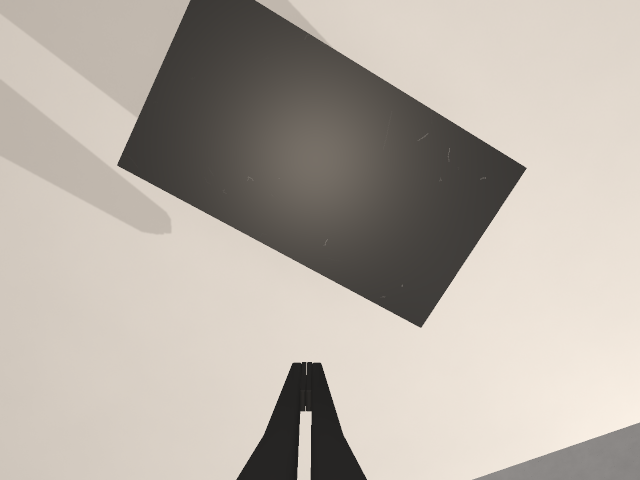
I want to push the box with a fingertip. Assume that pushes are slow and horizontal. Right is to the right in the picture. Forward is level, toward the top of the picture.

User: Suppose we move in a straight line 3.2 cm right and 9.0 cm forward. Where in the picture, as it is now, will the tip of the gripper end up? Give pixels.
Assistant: (400, 128)

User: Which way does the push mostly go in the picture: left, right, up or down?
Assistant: up

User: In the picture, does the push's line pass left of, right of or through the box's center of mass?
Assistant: Right of it

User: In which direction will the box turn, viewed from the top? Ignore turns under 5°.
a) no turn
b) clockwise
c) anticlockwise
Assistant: c

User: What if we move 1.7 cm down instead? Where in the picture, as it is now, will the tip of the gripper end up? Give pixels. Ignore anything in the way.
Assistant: (307, 349)

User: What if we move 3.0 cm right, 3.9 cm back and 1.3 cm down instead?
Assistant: (376, 434)
